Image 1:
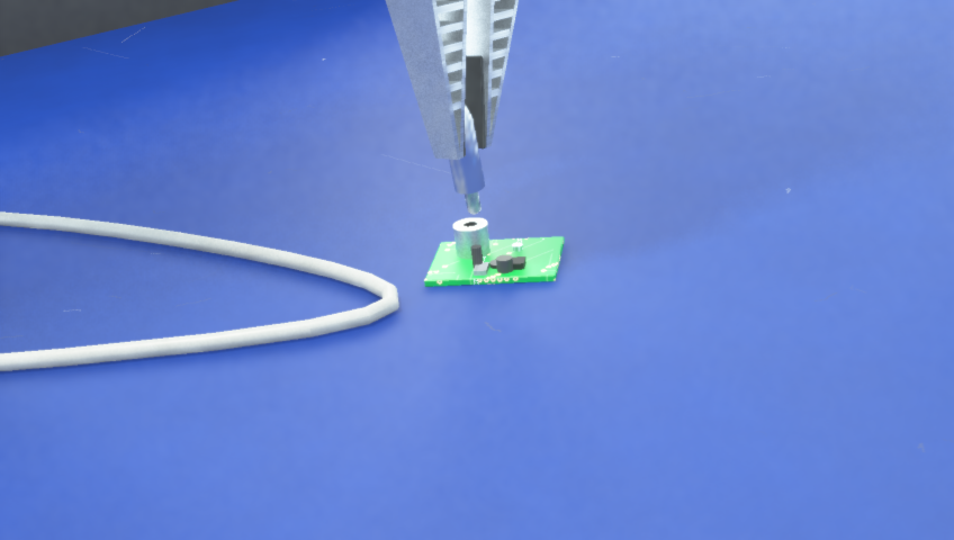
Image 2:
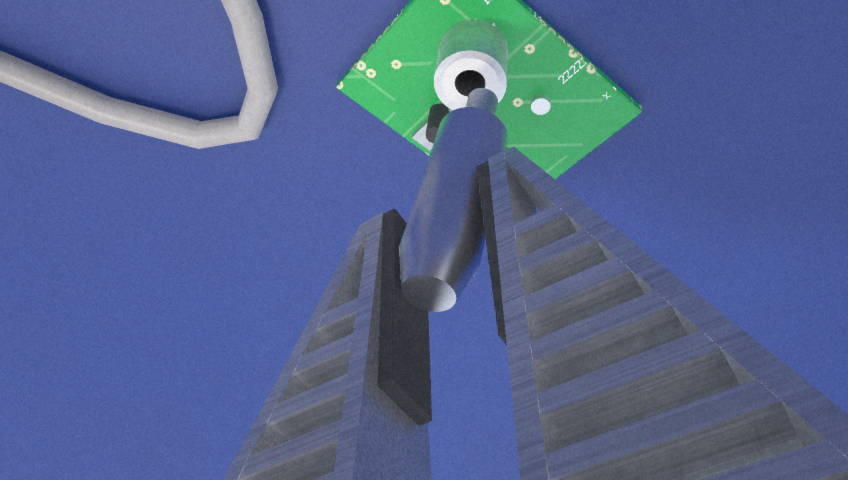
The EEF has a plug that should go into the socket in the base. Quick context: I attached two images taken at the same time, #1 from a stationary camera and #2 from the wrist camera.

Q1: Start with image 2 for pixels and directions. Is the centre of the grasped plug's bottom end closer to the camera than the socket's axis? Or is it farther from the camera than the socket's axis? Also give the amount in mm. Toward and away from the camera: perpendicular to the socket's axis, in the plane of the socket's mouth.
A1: 0.0 mm
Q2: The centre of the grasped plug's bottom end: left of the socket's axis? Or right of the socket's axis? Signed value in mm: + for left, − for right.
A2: -2.7
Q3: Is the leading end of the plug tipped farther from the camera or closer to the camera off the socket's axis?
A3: closer
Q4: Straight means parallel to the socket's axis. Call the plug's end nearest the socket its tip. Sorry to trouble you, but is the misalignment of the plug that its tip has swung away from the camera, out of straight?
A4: No
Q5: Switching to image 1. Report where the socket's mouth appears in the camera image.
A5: [470, 224]
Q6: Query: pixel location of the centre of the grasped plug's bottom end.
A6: [475, 211]
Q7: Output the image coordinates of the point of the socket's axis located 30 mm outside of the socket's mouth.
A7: [461, 151]
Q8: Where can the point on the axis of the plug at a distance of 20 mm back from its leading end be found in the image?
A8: [465, 166]
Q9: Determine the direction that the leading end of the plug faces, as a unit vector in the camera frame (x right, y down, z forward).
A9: [0.17, 0.85, 0.49]
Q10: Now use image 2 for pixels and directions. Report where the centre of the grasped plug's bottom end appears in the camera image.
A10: [483, 98]
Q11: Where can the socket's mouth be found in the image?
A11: [470, 83]
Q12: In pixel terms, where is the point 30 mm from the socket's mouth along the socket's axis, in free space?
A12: [459, 185]
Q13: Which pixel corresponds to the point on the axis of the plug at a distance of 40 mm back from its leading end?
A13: [438, 259]
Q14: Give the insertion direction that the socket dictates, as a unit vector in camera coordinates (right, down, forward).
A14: [0.10, -0.68, 0.73]
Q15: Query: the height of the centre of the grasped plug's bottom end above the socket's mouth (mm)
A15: 4.5 mm
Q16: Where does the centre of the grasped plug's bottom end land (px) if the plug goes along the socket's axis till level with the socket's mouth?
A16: [484, 84]
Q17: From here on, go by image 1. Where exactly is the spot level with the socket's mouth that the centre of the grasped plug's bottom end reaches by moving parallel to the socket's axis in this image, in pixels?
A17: [476, 222]
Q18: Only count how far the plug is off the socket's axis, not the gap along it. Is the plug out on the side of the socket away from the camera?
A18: Yes
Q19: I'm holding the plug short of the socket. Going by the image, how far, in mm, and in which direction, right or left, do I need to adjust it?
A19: 2.4 mm, left
